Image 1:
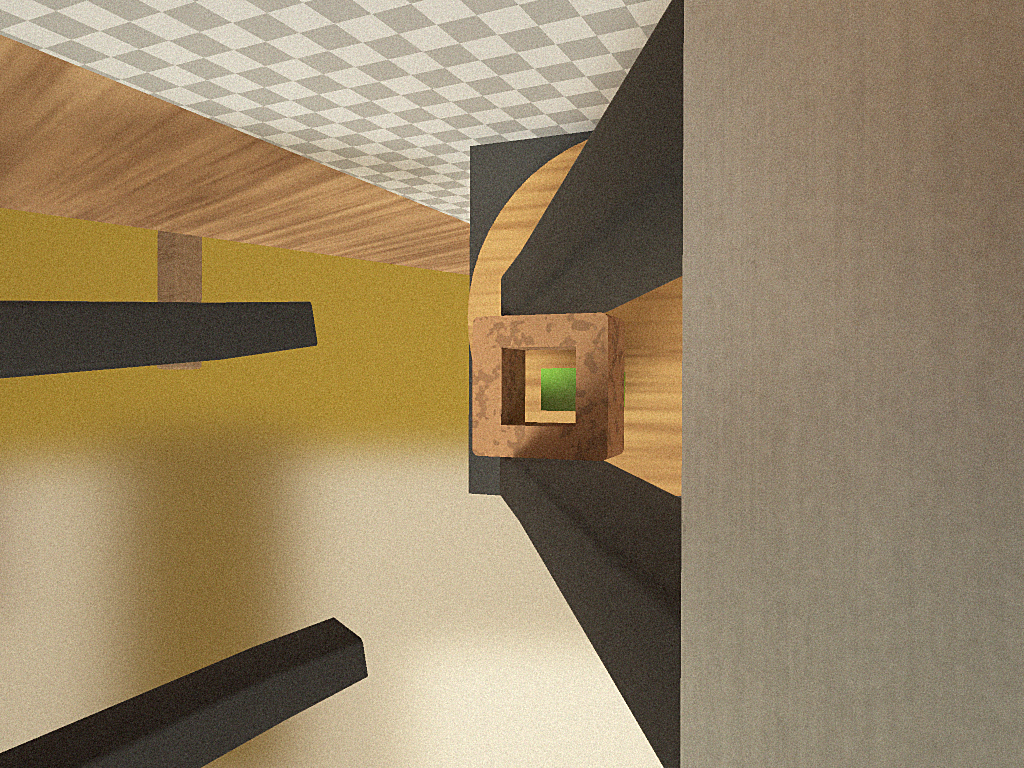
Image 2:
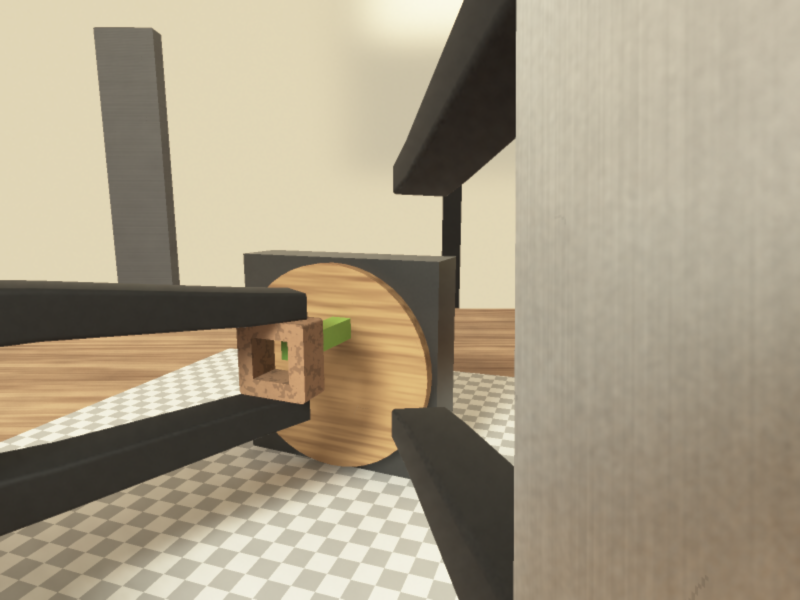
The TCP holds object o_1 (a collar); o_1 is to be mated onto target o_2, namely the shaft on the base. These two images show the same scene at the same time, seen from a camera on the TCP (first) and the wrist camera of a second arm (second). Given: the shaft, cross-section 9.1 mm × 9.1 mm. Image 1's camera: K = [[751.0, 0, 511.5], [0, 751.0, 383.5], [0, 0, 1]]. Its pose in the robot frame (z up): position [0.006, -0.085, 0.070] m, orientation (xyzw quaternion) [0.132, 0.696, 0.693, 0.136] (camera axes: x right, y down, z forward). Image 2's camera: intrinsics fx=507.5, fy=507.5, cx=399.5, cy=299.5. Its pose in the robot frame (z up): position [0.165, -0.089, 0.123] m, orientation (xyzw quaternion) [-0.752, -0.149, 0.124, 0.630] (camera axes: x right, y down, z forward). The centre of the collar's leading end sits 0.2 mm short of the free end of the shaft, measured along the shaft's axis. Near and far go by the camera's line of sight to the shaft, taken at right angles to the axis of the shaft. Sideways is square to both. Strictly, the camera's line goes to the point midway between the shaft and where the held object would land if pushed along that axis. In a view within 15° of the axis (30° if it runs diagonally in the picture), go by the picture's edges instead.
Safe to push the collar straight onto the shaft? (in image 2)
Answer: Yes. It's lined up and straight, so push it straight on.
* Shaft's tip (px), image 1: (561, 389)
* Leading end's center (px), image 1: (559, 386)
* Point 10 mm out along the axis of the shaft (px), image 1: (545, 389)
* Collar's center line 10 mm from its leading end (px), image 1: (543, 386)
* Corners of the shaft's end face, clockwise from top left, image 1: (541, 368), (581, 368), (581, 411), (540, 410)
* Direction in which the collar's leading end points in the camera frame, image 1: [0.37, 0.00, 0.93]
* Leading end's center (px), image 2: (291, 351)
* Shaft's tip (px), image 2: (291, 349)
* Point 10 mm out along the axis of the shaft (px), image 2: (275, 356)
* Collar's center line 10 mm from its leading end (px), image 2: (275, 358)
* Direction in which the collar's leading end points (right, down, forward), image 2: [0.38, -0.16, 0.91]
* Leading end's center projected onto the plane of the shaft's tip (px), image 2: (292, 351)
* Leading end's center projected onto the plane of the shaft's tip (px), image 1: (559, 386)
